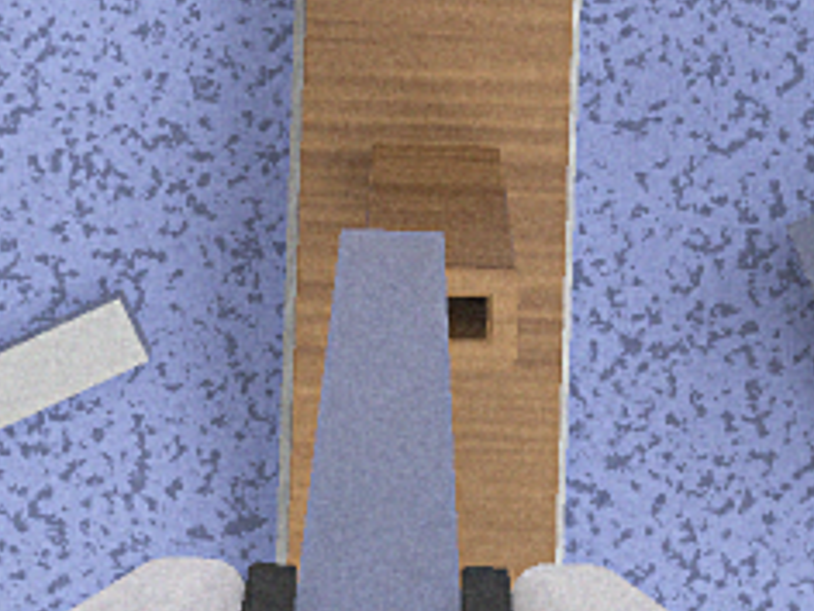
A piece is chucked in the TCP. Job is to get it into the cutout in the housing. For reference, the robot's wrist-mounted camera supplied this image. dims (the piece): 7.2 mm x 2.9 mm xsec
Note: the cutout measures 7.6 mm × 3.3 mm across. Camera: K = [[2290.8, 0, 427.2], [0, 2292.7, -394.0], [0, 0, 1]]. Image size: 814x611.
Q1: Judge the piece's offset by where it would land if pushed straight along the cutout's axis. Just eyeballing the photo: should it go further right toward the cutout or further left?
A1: It should go further right.
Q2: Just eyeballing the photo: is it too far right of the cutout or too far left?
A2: It's too far left.
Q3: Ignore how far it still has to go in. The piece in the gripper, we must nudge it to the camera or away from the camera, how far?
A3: Away from the camera, 9.2 mm.
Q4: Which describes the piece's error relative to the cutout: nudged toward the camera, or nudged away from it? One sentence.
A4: It's nudged toward the camera.
